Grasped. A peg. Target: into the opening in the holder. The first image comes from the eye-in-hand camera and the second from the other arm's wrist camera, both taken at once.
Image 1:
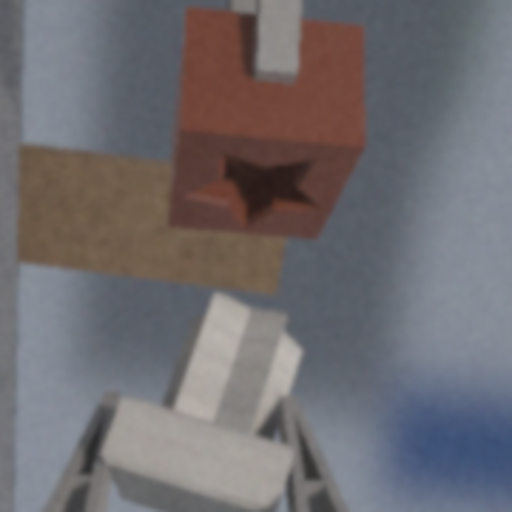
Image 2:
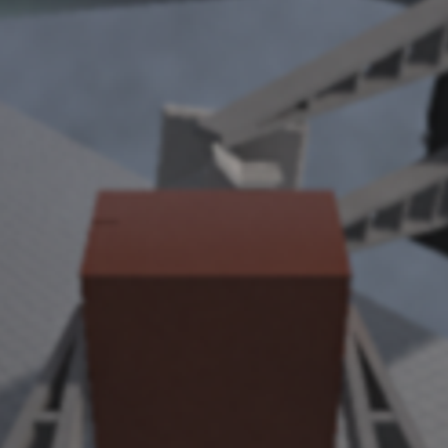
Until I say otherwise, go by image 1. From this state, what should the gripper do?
Swing the peg's rear end 15.8° right and 3.7° away from the camera, pivoting on its tip. Roll it 6.3° clockwise, as seen from its rear end. Shift the peg 0.7 mm right and 1.9 mm away from the camera. Then slide it straight in.
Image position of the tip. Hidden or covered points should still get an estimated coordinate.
(250, 320)
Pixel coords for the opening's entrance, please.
(256, 191)
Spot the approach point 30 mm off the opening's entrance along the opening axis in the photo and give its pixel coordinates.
(253, 343)
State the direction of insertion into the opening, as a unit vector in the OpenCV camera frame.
[0.04, -0.98, 0.22]
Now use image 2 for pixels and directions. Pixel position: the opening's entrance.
(215, 286)
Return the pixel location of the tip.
(226, 212)
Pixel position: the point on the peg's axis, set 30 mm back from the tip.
(227, 186)
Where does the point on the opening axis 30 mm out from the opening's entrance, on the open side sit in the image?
(216, 198)
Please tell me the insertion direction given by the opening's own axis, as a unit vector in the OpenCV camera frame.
[0.01, 0.58, -0.81]
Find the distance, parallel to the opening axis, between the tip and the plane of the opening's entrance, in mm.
26.5 mm
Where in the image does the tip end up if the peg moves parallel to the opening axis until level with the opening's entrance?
(227, 292)
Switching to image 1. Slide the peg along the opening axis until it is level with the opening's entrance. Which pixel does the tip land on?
(253, 185)
